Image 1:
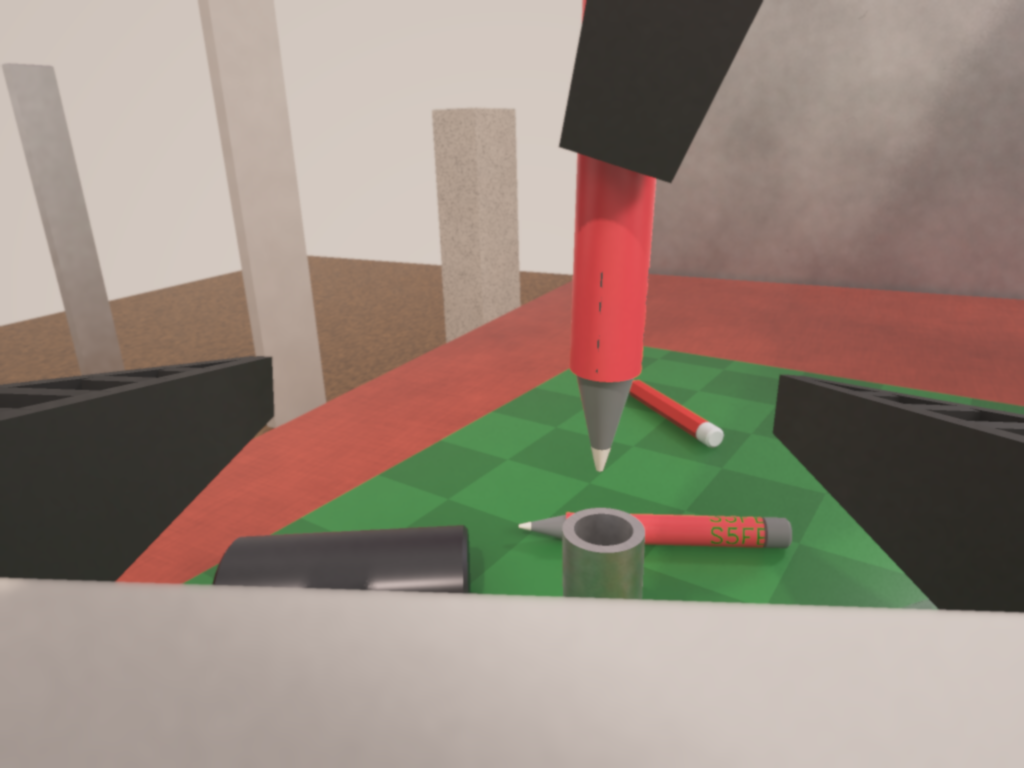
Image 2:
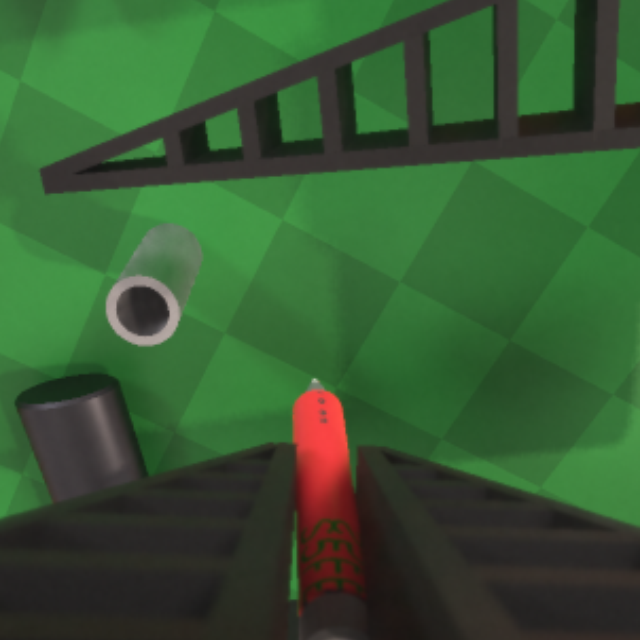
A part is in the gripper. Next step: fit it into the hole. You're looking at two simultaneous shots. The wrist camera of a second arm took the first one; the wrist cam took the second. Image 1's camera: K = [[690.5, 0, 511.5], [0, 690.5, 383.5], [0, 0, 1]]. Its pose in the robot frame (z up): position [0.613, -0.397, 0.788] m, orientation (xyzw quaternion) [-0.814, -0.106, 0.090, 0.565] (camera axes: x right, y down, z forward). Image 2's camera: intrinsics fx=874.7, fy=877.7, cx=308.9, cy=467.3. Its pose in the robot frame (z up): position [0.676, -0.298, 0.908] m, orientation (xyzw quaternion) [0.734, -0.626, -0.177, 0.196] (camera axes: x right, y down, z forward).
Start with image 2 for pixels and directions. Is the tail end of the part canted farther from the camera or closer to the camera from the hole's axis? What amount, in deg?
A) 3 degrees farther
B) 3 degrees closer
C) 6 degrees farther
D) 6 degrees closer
B
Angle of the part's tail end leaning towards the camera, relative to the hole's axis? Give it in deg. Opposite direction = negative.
3
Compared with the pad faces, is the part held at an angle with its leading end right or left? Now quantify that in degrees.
2 degrees left
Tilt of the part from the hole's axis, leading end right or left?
left
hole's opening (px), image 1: [603, 529]
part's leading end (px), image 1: [599, 469]
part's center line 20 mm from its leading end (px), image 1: [606, 338]
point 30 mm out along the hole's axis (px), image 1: [606, 402]
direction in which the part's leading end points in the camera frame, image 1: [0.00, 0.92, 0.39]
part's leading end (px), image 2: [314, 380]
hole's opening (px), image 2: [142, 311]
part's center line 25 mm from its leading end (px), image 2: [319, 434]
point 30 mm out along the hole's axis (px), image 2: [117, 361]
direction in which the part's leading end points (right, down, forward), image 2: [-0.03, -0.48, 0.88]
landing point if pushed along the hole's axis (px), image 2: [316, 317]
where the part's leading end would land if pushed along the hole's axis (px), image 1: [595, 670]
